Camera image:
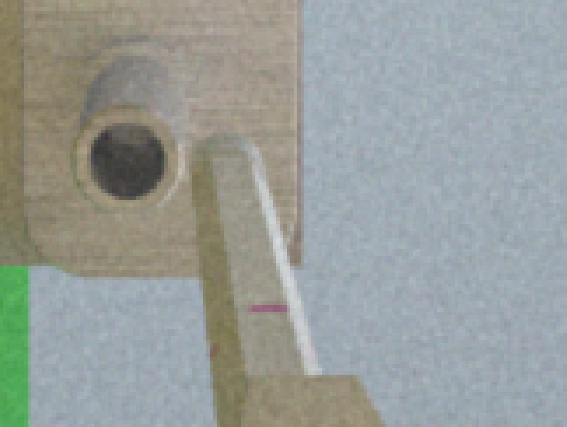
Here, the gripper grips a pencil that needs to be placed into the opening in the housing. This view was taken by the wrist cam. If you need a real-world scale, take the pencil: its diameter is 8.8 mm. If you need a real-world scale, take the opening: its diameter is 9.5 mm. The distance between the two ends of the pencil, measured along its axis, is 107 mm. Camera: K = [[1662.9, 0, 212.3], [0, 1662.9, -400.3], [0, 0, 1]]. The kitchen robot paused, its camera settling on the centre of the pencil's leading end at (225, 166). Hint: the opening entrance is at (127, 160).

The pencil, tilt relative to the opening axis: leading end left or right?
Left

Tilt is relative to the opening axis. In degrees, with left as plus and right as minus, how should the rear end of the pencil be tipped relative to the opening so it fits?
+2°

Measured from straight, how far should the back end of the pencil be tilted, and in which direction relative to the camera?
6°, away from the camera

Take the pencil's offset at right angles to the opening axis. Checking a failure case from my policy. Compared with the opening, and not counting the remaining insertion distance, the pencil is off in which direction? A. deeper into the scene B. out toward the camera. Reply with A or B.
B

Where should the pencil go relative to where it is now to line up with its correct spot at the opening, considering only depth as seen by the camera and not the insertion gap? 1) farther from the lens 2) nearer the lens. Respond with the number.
1

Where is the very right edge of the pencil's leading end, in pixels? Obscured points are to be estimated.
(254, 168)

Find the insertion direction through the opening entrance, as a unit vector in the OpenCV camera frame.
[0.01, 0.00, 1.00]

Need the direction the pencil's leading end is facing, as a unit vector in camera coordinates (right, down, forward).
[-0.04, 0.09, 0.99]

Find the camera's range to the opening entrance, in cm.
21.5 cm

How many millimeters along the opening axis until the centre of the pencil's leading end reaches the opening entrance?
3.2 mm

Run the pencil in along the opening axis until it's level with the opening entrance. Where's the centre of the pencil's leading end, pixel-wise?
(225, 158)

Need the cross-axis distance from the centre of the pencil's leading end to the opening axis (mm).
12.1 mm
